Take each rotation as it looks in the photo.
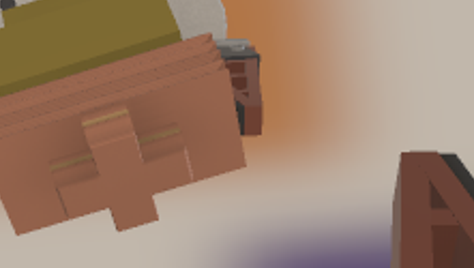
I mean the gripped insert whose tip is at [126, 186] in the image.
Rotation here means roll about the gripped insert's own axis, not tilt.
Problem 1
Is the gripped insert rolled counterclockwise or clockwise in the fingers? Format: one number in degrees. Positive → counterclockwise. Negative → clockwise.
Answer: 17
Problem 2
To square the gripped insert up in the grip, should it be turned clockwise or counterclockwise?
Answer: clockwise
